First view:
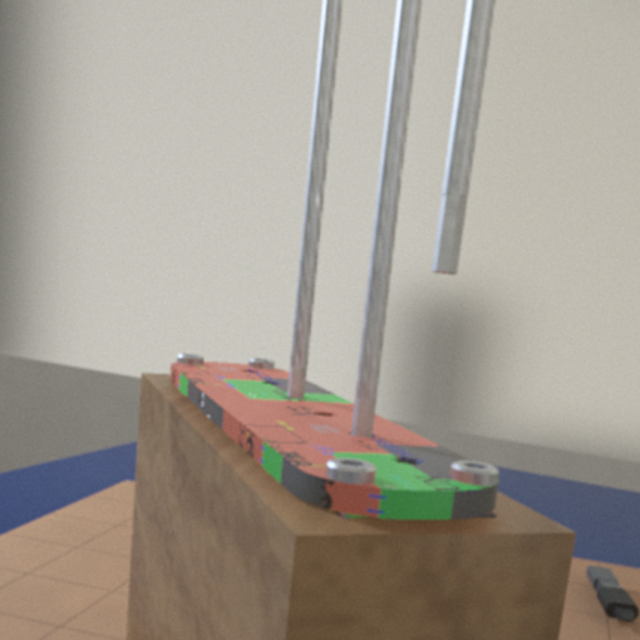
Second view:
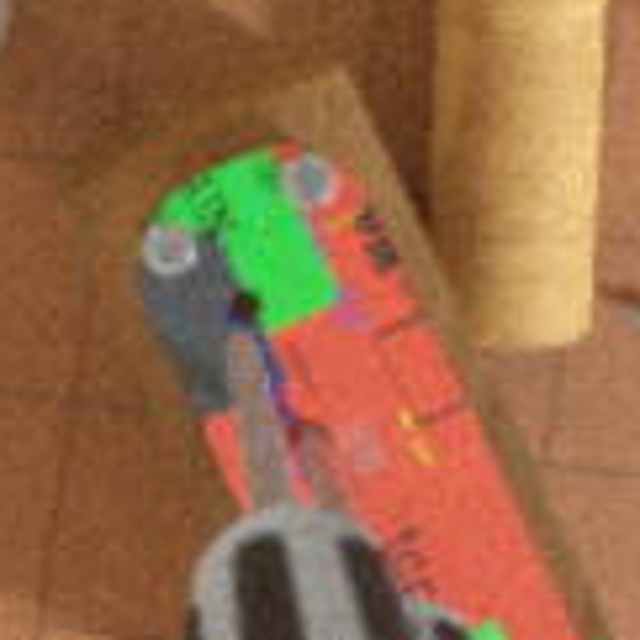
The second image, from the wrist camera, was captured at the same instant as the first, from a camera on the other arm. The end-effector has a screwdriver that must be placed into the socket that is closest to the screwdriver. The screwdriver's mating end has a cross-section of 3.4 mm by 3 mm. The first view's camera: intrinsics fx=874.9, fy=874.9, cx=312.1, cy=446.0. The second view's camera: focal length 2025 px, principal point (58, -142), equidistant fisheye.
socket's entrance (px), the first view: (407, 460)
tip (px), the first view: (444, 273)
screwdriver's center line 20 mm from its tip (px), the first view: (466, 114)
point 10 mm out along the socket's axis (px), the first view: (416, 389)
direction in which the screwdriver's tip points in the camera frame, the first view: [-0.11, 0.97, 0.19]
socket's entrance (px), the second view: (245, 305)
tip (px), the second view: (240, 343)
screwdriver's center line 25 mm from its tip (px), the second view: (250, 392)
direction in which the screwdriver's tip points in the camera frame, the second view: [0.05, 0.07, 1.00]
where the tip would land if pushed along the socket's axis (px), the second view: (229, 306)
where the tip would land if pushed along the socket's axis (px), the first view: (420, 462)
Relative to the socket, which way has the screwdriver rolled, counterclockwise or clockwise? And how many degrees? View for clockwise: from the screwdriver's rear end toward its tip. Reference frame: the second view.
Hard to tell from this view: somewhere between 40° clockwise and 2° counterclockwise. I'd look again from closer, or from another side.
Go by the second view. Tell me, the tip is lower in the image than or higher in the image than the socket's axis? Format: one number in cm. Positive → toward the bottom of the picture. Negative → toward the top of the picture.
+0.01
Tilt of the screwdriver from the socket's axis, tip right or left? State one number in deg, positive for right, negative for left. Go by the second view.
+1
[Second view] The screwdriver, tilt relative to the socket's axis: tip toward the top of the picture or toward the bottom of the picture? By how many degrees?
1° up
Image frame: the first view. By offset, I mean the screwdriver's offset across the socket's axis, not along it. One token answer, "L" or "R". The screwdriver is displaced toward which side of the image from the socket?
R
